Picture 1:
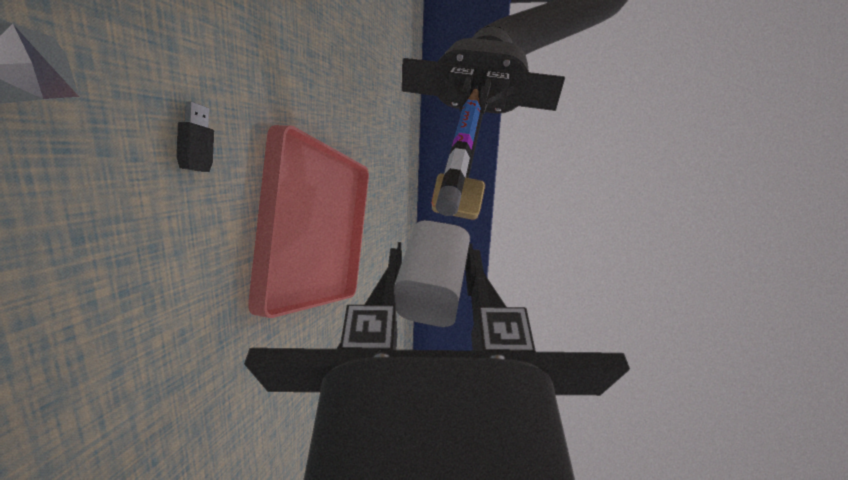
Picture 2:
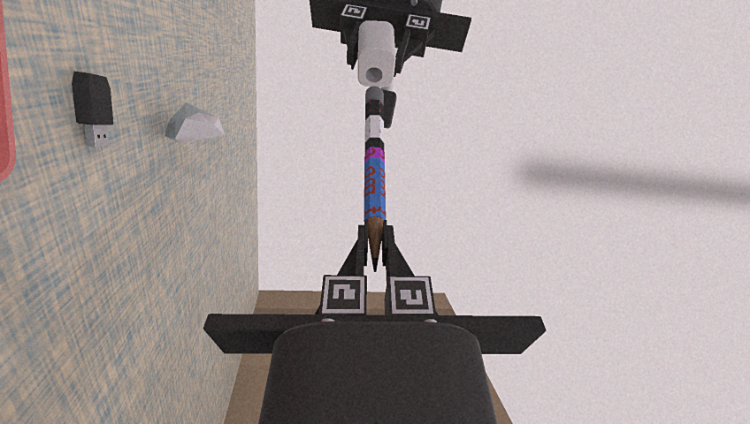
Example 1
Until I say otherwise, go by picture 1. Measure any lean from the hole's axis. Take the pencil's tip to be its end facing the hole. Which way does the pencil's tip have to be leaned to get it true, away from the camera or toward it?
Toward
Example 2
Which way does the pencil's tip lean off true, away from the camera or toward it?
Away
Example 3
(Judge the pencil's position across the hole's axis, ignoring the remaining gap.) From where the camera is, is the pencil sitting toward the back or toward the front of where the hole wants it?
back
